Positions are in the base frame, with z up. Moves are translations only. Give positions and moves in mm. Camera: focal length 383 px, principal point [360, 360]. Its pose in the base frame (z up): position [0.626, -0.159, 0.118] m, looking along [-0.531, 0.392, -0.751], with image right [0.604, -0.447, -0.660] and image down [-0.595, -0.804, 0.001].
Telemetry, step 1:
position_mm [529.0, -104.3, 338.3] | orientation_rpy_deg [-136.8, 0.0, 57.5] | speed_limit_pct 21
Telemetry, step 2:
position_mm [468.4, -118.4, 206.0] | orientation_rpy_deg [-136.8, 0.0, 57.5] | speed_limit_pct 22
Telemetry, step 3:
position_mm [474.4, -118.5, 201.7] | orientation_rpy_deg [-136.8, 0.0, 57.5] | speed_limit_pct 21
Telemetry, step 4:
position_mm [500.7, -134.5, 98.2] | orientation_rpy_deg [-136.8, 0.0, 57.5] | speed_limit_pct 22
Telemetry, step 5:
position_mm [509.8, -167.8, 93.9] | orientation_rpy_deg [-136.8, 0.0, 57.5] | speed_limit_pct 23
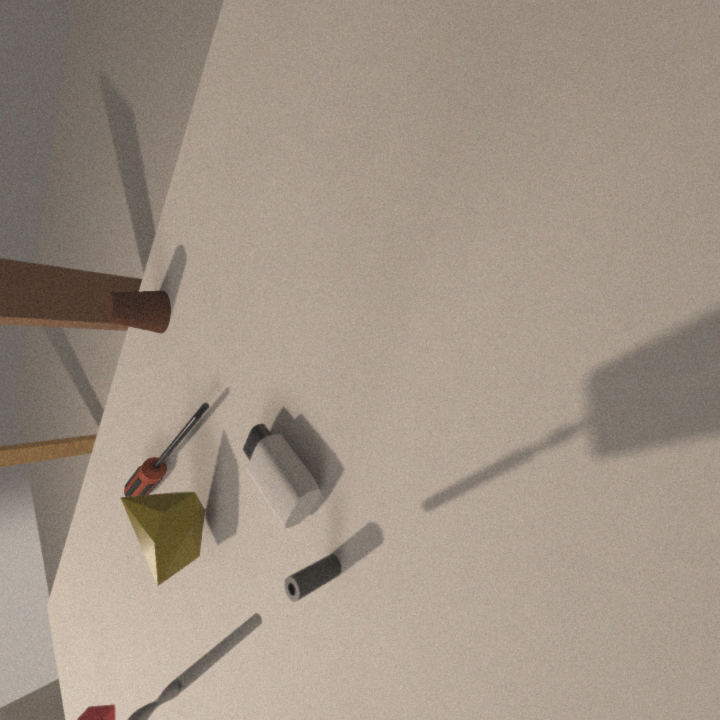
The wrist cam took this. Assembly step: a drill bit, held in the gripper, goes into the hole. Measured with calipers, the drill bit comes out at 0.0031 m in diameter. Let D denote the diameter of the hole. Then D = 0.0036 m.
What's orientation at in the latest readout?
[-136.8, 0.0, 57.5]

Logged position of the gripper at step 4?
[500.7, -134.5, 98.2]

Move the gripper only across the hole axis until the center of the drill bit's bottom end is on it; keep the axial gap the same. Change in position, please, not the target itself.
[-3.5, 2.2, 0.0]

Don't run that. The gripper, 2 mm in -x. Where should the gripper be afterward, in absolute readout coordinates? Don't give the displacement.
[507.8, -167.8, 93.9]
